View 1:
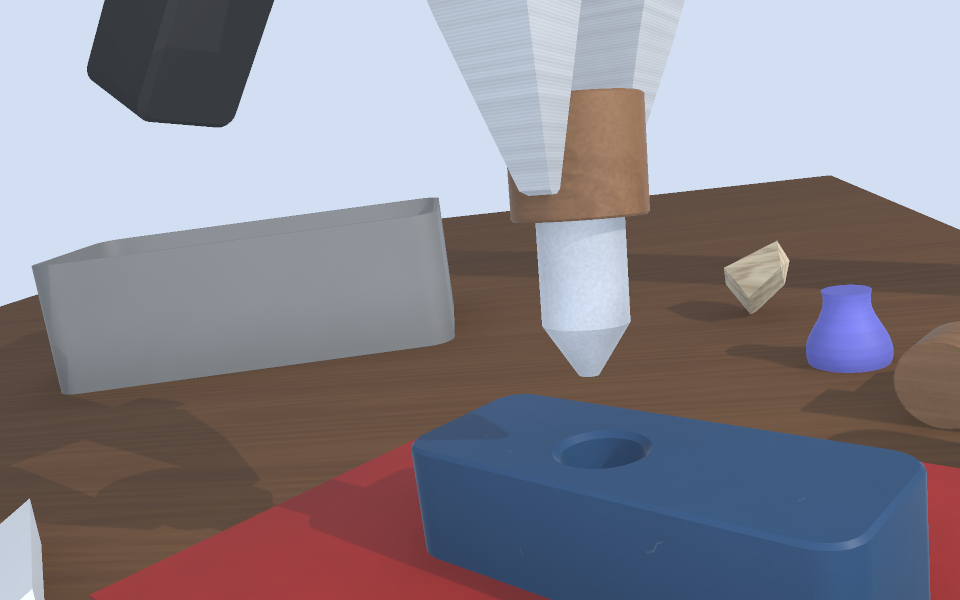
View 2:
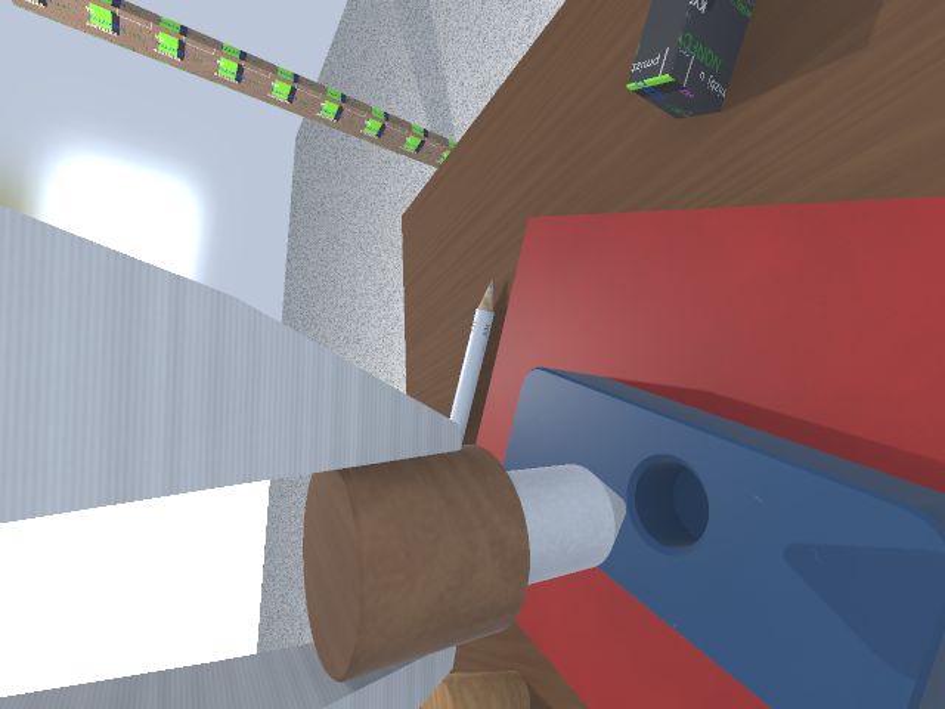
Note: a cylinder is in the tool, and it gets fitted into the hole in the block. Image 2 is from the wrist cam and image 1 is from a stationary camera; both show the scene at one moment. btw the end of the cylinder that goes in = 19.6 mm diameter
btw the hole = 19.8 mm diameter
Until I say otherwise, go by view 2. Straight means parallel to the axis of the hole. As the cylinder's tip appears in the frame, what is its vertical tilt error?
Tip tilted up
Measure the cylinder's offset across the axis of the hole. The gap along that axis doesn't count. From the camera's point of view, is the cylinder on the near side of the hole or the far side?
The near side.
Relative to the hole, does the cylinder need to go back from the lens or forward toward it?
Back from the lens, 1.1 mm.
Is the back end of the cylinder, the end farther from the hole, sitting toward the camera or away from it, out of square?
Away from it
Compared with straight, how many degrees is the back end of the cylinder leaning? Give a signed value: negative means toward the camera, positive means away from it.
+2°
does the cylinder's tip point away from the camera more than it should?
no
